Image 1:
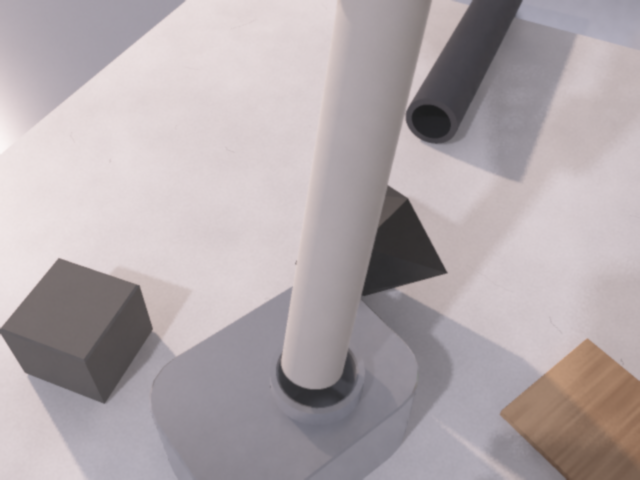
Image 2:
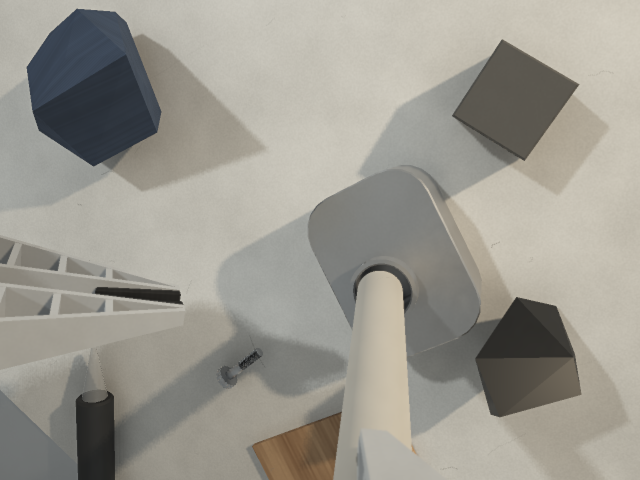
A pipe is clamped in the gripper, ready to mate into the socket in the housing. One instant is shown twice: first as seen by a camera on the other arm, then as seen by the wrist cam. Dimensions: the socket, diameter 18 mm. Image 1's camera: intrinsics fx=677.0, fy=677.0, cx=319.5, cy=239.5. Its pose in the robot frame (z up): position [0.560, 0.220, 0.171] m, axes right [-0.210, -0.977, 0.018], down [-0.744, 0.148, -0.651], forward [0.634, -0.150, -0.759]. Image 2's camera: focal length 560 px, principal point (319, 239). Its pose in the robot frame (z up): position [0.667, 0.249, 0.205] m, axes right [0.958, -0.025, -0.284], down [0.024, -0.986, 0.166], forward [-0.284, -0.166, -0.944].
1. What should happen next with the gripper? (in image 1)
Tilt the pipe's rear end 7° left and 11° toward the camera, pivoting on its tip. Then guide it straight in.

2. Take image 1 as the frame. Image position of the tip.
(312, 364)

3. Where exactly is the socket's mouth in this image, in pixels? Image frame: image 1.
(317, 370)

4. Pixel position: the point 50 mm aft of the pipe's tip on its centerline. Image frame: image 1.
(349, 179)

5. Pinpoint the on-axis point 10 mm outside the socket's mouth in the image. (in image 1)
(318, 346)

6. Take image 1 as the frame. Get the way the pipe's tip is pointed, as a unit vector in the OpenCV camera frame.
[-0.14, 0.78, 0.61]

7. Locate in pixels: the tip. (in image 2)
(380, 291)

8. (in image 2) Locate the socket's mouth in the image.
(382, 292)

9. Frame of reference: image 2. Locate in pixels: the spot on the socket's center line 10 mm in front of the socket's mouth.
(376, 301)

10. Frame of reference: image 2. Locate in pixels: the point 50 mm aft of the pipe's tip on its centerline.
(376, 381)

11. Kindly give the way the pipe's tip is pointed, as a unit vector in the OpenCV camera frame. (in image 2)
[0.12, -0.32, 0.94]

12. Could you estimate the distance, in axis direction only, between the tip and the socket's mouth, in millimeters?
3.2 mm

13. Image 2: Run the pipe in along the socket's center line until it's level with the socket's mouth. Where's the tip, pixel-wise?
(381, 289)

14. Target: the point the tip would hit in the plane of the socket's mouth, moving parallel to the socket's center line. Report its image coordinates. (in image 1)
(312, 371)

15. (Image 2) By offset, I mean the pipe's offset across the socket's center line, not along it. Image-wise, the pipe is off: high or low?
High

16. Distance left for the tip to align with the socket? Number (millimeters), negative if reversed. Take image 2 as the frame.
-0.2

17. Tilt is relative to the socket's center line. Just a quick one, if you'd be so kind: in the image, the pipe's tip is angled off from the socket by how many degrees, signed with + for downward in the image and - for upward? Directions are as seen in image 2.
-9°

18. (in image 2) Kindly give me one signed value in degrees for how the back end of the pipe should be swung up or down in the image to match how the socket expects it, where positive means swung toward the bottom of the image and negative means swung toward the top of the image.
-9°
